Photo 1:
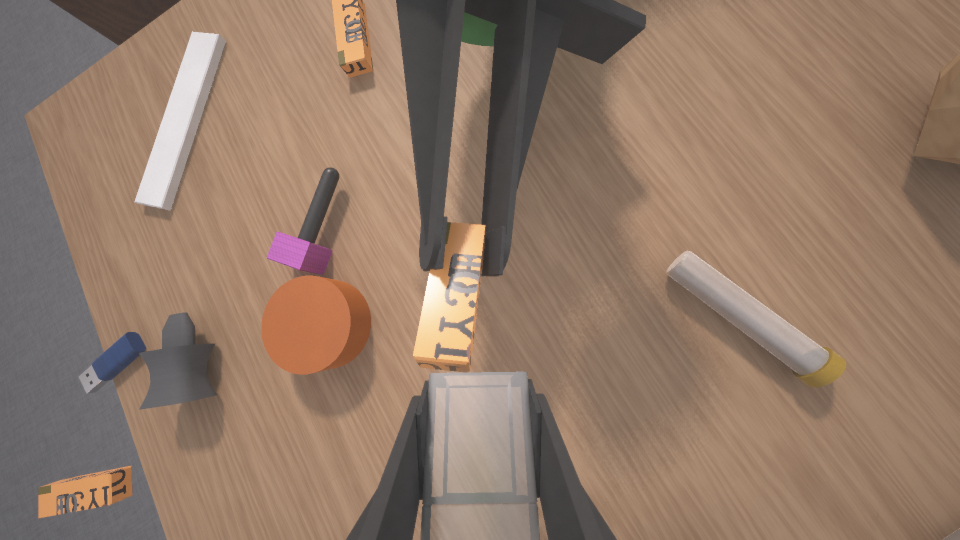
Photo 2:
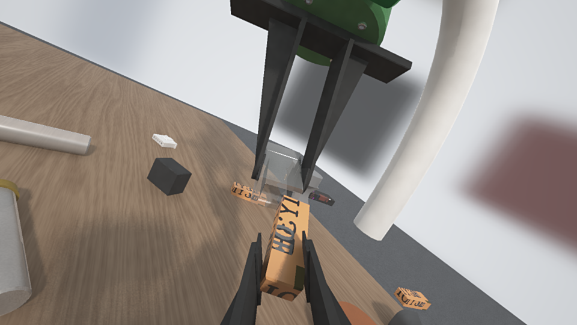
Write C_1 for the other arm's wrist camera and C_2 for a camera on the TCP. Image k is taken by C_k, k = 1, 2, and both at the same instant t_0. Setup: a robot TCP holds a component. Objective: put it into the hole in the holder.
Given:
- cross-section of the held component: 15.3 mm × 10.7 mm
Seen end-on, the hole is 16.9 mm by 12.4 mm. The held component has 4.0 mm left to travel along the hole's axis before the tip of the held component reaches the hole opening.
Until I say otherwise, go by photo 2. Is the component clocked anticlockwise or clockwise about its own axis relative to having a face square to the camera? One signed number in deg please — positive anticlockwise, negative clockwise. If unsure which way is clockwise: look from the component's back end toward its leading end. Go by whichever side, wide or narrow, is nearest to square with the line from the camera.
-16
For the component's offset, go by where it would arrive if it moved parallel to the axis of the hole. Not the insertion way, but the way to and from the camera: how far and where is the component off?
2.7 mm too far from the camera
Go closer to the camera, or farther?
Closer.
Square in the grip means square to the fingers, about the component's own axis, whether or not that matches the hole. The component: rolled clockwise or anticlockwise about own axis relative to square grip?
Clockwise
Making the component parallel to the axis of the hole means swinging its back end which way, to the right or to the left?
Right
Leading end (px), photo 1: (442, 366)
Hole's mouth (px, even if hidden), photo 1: (478, 380)
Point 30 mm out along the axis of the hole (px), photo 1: (477, 284)
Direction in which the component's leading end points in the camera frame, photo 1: [-0.11, 0.87, -0.48]
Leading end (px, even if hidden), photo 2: (293, 205)
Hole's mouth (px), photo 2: (276, 196)
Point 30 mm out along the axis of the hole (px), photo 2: (272, 242)
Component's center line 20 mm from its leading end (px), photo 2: (288, 234)
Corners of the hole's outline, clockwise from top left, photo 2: (265, 184), (293, 192), (286, 207), (258, 199)
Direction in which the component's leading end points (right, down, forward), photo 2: [0.13, -0.53, 0.84]
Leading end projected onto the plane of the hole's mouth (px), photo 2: (293, 200)
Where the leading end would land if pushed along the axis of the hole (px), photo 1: (441, 380)
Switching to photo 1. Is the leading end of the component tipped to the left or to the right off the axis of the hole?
Left
